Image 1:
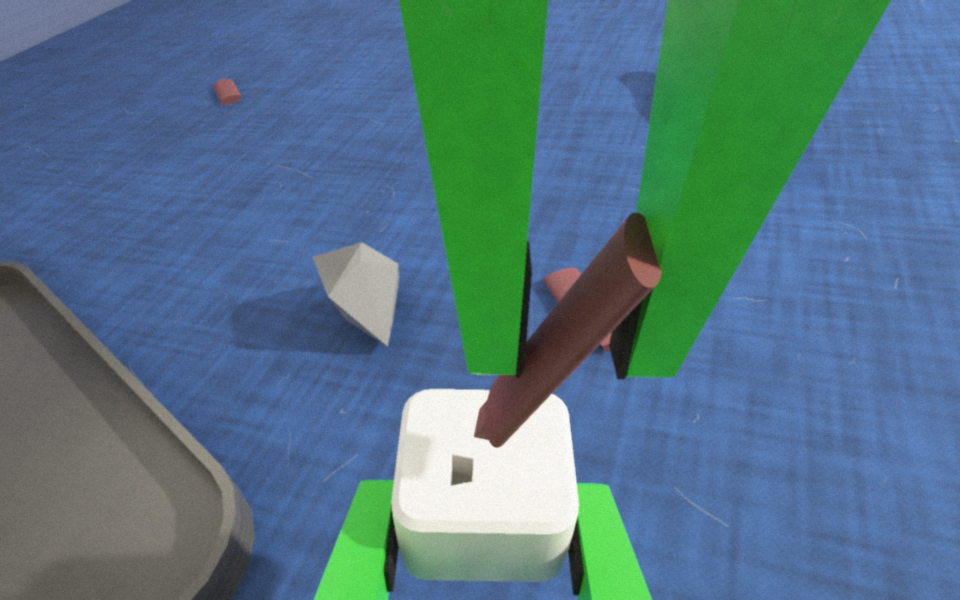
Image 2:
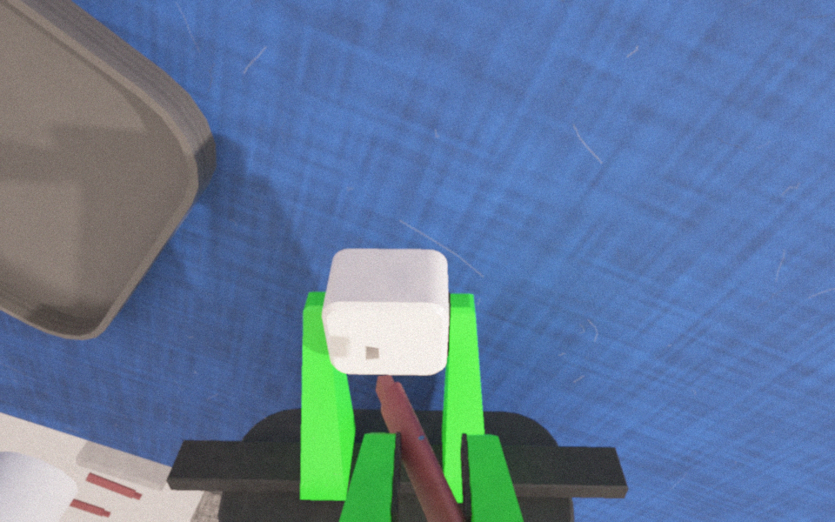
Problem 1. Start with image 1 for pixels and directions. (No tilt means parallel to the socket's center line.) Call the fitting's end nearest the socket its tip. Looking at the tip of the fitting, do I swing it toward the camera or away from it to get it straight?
Toward
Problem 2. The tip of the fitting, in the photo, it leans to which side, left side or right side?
left
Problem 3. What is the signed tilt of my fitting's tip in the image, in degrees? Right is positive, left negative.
-25°
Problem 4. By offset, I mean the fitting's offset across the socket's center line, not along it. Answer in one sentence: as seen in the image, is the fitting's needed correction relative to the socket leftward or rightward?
Its needed correction is leftward.
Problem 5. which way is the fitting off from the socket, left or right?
right
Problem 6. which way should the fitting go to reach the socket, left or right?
left
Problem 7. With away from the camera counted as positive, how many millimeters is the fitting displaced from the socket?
1.4 mm
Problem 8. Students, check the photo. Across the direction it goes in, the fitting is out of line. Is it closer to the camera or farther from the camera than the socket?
Farther
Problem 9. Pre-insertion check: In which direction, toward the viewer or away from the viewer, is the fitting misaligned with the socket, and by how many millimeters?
Away from the viewer, 1.4 mm
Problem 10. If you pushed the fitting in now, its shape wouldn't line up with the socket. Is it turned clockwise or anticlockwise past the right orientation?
It's turned clockwise past it.
